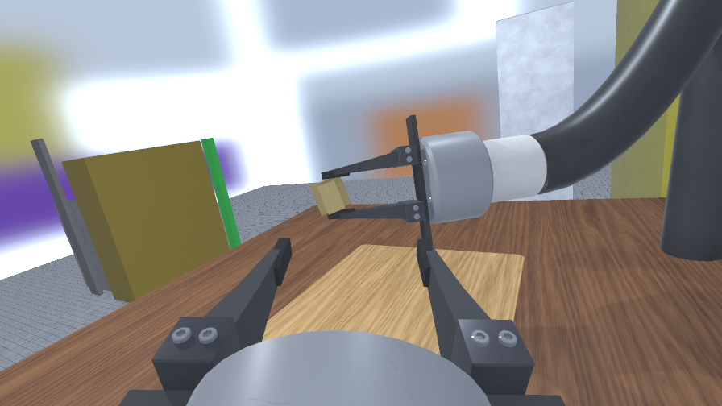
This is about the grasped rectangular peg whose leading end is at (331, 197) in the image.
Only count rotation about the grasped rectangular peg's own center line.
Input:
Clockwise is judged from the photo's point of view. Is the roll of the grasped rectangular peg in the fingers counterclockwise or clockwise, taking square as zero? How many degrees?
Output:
Counterclockwise, 13.7°
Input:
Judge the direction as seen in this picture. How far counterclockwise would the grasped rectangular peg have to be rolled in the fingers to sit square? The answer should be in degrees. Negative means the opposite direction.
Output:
-13.7
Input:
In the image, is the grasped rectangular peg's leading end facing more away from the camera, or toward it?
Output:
Toward
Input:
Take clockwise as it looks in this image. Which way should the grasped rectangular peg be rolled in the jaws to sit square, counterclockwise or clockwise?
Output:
Clockwise
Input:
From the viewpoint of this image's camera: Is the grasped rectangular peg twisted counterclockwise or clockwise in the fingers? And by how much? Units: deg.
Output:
Counterclockwise, 13.7°
